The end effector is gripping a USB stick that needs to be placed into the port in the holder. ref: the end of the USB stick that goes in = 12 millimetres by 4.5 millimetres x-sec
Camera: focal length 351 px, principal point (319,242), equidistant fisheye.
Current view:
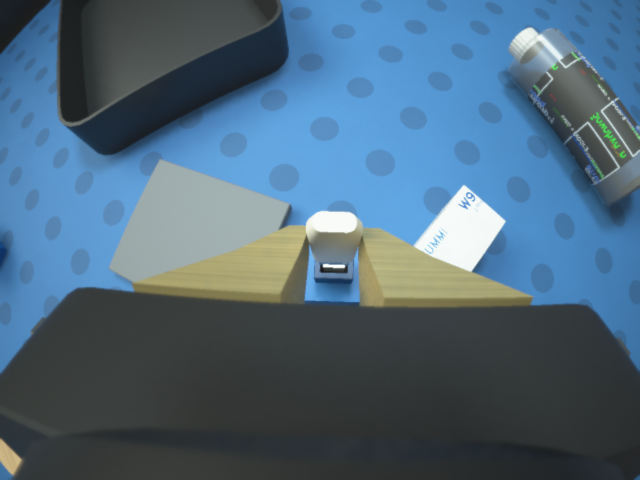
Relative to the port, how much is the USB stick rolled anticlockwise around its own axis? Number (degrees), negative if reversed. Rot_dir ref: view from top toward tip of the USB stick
0.0
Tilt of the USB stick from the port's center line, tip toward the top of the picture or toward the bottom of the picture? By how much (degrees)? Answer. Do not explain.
Up, 0.1°
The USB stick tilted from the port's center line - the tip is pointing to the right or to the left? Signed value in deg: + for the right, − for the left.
0.1
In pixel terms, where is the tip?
(333,259)
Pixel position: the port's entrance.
(333,267)
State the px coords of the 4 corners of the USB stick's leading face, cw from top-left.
(319,253), (349,254), (348,265), (318,264)
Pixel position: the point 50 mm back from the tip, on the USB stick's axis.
(334,223)
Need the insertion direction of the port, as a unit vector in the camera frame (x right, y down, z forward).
[0.04, 0.24, 0.97]
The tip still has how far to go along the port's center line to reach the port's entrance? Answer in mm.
Can't tell exactly when looking along the axis: probably 7 to 24 mm. A side view would help.
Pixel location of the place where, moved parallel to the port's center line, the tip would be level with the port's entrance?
(333,266)
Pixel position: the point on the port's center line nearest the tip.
(334,260)
